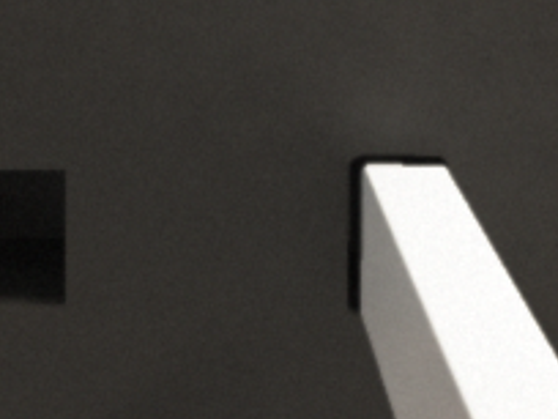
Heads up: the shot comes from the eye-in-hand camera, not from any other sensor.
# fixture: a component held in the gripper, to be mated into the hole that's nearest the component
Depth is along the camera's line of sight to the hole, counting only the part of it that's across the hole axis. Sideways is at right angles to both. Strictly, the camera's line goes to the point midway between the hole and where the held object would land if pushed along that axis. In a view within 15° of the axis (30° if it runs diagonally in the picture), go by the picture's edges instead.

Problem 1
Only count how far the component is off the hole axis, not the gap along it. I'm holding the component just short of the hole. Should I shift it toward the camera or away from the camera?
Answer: I should shift it away from the camera.

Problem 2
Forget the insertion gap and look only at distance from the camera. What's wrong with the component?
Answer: Too close to the camera.

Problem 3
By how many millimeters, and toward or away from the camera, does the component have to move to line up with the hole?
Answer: 0.8 mm away from the camera.
